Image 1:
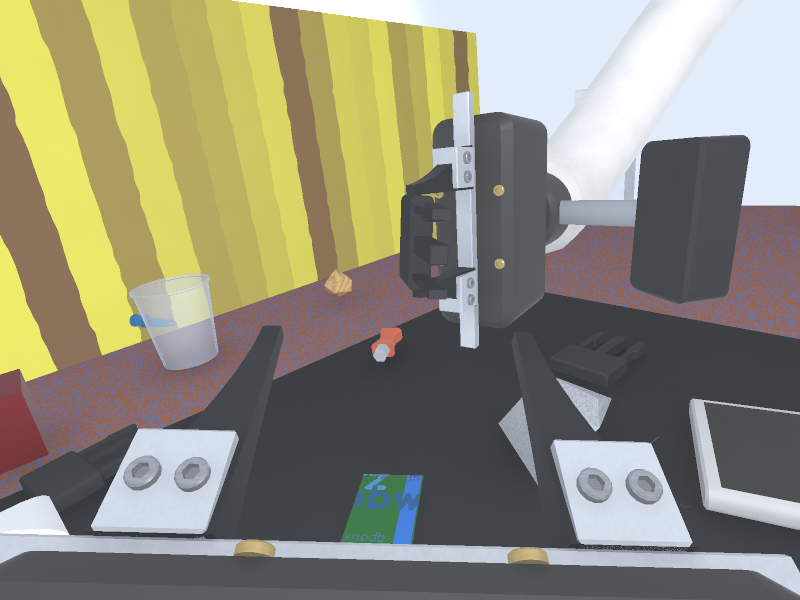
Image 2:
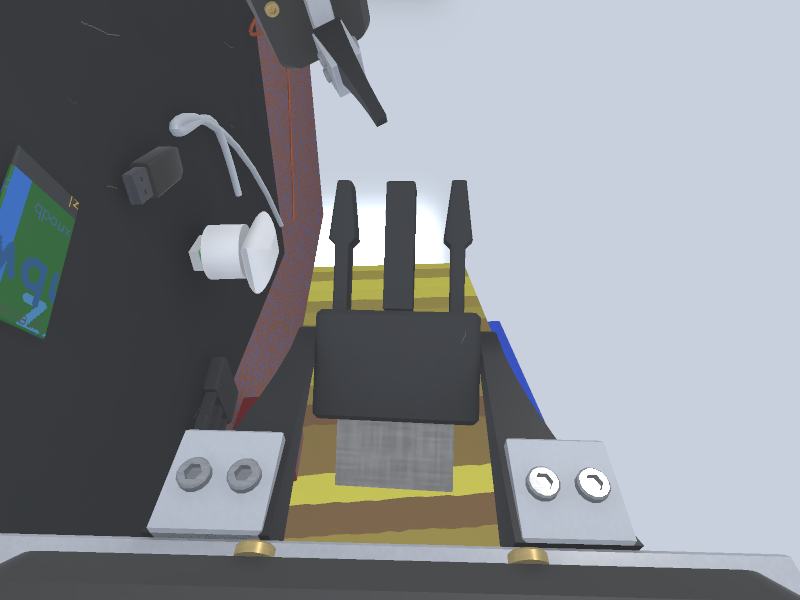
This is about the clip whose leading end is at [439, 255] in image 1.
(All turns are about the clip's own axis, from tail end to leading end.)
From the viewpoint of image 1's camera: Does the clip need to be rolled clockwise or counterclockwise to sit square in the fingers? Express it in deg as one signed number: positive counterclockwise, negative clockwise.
5
